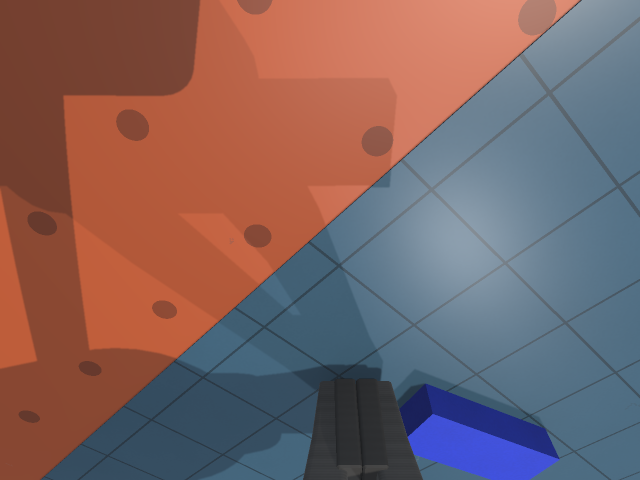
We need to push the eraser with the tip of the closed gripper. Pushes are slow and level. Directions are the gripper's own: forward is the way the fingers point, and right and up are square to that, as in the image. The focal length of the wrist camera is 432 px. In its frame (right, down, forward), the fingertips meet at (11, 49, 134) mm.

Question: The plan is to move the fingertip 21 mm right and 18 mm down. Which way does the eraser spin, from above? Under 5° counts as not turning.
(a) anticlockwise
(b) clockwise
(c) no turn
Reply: a
